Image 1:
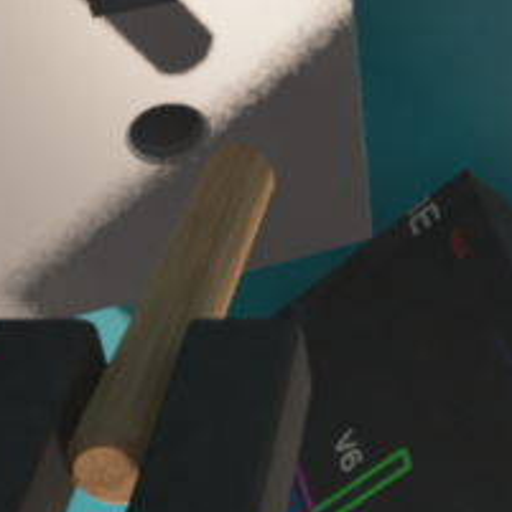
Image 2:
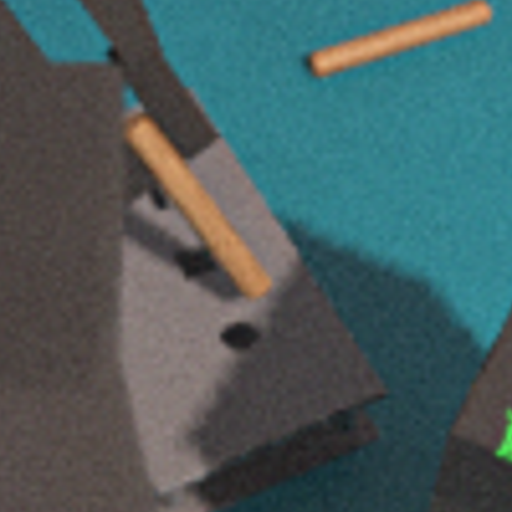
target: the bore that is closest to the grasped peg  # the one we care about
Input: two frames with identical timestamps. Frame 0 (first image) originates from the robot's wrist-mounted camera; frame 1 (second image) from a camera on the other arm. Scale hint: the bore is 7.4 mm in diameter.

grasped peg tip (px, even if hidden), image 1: (241, 172)
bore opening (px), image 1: (168, 134)
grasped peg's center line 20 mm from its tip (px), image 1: (197, 273)
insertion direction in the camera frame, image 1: [-0.37, -0.81, 0.45]
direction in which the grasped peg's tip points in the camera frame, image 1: [0.00, -0.59, 0.81]
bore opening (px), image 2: (239, 333)
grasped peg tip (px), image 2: (258, 289)
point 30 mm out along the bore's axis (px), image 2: (242, 245)
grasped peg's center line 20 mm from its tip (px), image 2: (208, 222)
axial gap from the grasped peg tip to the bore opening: 9.1 mm
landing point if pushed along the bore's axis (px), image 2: (257, 315)
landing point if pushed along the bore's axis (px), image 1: (217, 106)
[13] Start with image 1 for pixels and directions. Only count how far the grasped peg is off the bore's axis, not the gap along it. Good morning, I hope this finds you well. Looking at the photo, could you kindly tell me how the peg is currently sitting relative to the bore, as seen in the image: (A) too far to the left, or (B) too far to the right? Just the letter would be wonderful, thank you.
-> B
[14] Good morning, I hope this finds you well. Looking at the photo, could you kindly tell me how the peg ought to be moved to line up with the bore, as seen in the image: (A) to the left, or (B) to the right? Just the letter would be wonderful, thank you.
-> A
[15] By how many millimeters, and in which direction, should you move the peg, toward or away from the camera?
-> 1.8 mm away from the camera
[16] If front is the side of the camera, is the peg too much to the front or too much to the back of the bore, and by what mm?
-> Too much to the front, 1.8 mm.
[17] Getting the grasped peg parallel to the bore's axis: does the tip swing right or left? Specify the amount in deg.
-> 19° left
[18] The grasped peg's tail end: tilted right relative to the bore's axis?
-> no
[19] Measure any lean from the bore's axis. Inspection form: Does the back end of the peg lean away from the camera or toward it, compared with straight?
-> The back end leans 27° toward the camera.
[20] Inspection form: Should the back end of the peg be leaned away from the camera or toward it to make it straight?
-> The back end should be leaned 27° away from the camera.
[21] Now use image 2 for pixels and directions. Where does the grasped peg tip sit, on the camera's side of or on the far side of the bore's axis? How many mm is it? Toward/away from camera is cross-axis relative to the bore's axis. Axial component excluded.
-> 4.5 mm to the far side
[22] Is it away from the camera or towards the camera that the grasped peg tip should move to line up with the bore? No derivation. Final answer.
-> towards
